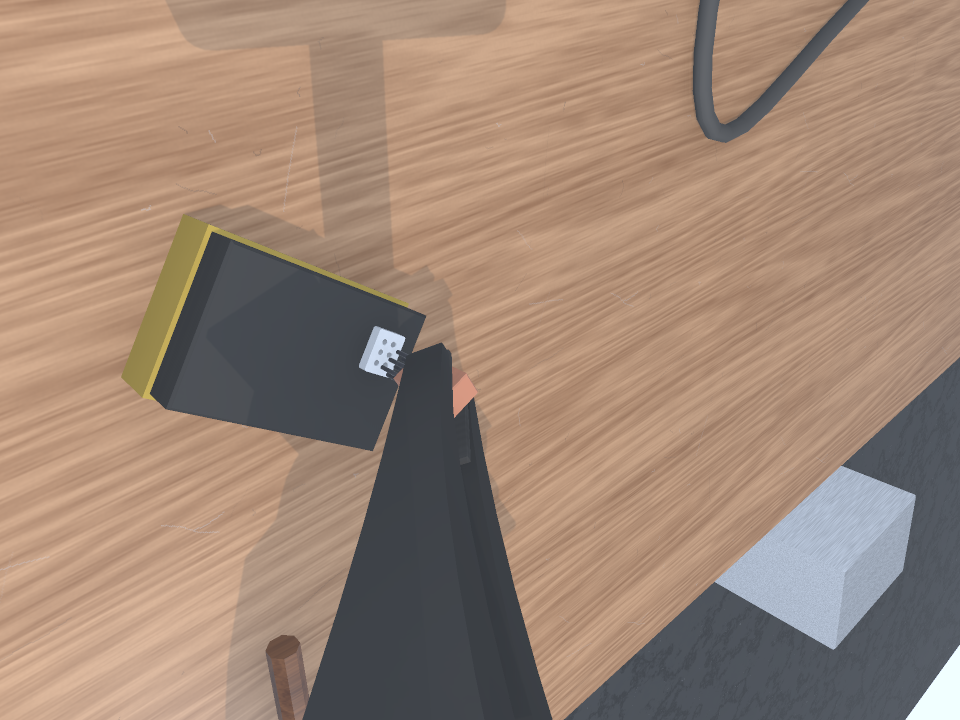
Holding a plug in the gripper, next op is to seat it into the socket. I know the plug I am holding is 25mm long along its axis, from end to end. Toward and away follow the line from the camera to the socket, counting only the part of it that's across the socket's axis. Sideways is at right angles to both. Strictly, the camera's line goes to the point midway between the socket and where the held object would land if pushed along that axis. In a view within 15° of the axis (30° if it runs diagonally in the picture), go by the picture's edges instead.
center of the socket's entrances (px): (385, 353)
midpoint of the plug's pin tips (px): (392, 363)
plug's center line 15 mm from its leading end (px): (431, 383)
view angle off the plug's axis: 39°
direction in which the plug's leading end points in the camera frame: [-0.64, -0.29, 0.71]
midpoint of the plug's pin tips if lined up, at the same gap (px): (388, 355)
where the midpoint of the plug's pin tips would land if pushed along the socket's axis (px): (389, 361)
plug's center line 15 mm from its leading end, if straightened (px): (431, 383)
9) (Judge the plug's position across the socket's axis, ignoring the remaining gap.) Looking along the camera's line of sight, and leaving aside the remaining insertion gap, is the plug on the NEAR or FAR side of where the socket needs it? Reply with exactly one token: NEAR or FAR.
FAR
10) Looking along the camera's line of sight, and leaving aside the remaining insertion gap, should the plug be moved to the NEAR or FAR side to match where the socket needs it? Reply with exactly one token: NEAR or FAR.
NEAR
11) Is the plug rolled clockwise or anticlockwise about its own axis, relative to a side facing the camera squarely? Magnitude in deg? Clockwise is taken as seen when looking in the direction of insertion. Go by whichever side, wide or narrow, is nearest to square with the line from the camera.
22° clockwise
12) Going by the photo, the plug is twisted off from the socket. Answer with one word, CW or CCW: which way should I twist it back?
CCW
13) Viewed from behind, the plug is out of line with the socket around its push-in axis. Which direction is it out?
Clockwise
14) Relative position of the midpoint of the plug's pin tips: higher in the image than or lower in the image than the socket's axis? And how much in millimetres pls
1.2 mm lower
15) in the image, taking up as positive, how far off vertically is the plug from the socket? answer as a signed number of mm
-1.2 mm
